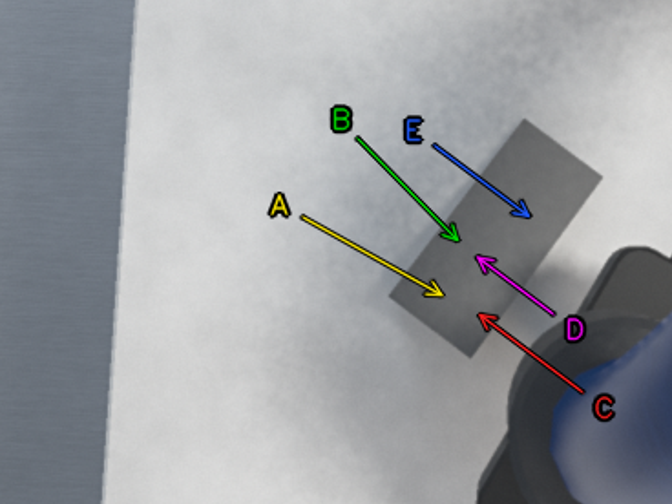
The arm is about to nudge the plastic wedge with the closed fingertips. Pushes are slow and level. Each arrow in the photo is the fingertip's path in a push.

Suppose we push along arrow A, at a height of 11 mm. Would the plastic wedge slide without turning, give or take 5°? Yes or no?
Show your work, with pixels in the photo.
The push goes from (302, 217) to (441, 295).
In the photo, it goes mostly right.
The center of mass is at (480, 259).
The push's line passes below the center of mass.
Pushing right, below the center of mass, turns it counterclockwise.
Answer: No
